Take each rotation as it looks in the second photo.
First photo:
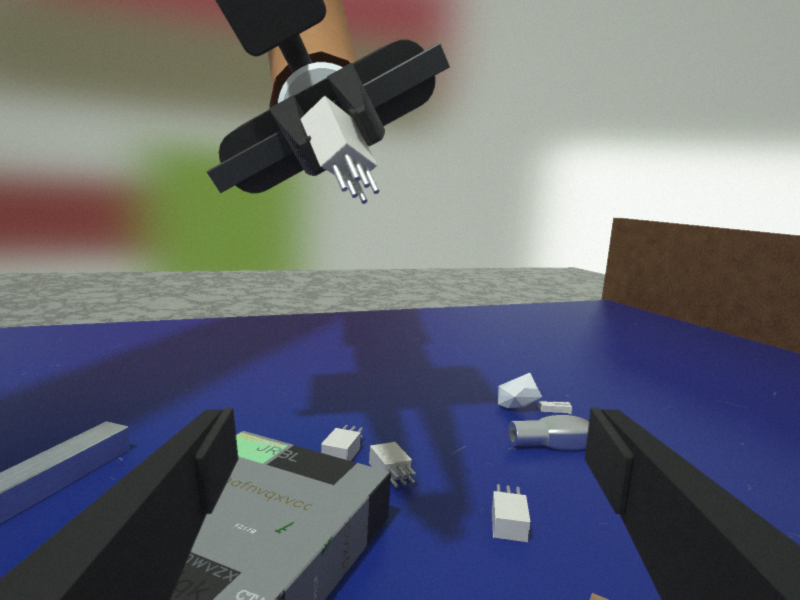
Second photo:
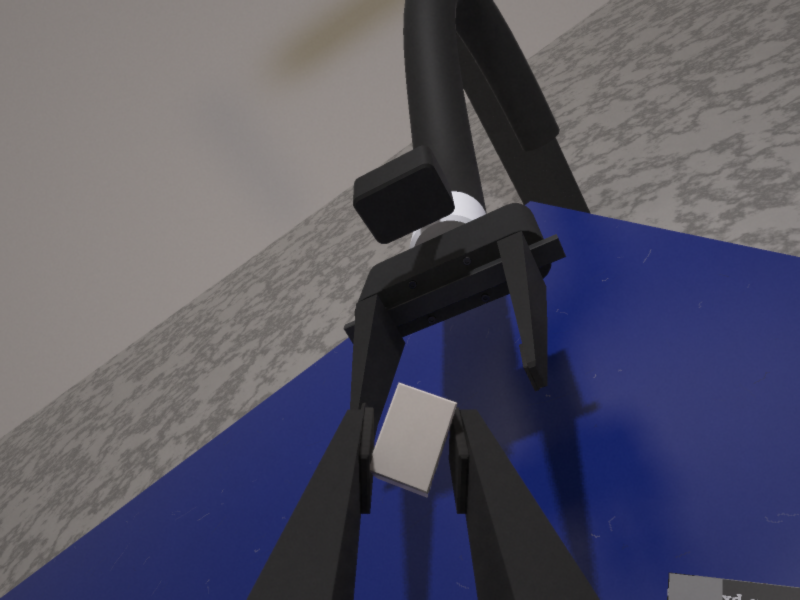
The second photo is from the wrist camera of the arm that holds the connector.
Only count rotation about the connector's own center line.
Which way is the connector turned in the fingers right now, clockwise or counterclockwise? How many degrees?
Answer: clockwise, 20 deg

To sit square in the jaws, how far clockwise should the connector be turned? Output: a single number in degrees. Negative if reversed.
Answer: -20
